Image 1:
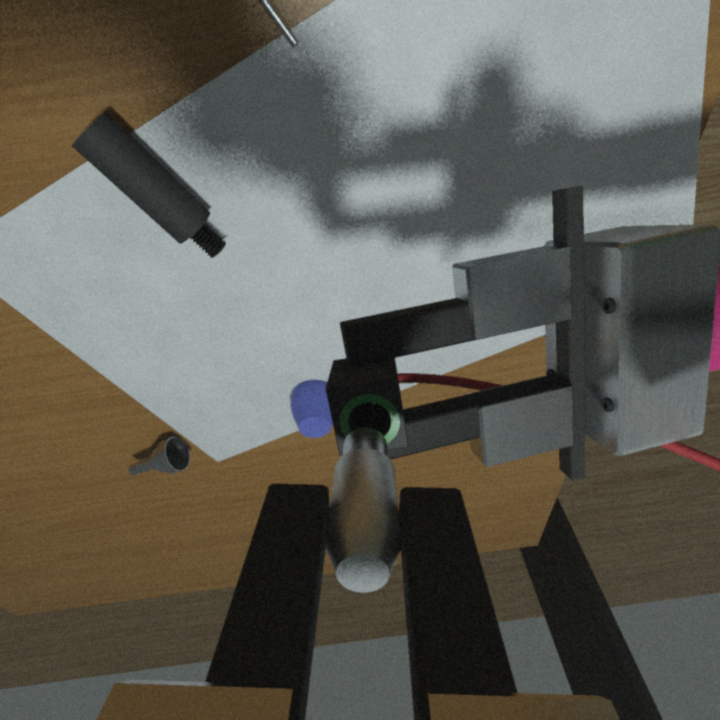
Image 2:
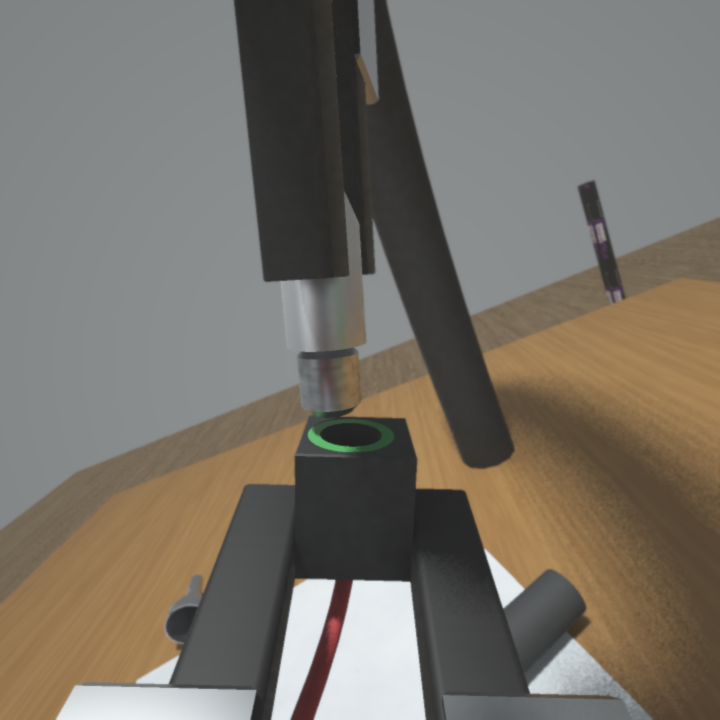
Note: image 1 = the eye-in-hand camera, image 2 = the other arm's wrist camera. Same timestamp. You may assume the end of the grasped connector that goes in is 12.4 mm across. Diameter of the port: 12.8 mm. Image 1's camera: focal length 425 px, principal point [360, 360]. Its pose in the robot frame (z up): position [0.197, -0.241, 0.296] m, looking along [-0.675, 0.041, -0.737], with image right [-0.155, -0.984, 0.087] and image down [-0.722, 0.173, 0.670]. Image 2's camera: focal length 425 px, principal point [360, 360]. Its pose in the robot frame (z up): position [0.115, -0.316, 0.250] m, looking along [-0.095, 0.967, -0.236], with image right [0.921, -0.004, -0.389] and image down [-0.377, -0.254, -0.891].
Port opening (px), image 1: [369, 422]
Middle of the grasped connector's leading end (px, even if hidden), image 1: [365, 442]
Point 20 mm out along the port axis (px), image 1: [369, 458]
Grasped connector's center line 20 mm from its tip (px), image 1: [364, 489]
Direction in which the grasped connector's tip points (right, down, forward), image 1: [0.02, -0.40, 0.91]
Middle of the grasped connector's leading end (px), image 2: [332, 410]
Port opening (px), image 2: [351, 434]
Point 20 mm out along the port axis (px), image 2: [353, 338]
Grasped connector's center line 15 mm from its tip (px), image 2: [326, 339]
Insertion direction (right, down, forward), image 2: [-0.03, 0.98, 0.21]
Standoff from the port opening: 4.3 mm
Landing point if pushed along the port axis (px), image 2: [331, 430]
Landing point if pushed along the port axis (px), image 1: [365, 435]
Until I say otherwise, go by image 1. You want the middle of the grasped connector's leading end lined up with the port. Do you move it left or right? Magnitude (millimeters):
1.1 mm right
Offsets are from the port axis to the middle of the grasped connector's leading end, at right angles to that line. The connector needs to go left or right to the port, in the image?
Right
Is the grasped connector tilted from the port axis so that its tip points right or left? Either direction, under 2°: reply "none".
none
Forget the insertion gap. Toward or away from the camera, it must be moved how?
Toward the camera
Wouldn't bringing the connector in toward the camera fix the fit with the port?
Yes
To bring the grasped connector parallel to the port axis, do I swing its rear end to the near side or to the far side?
Near side
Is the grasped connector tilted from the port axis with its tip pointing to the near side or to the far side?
Near side
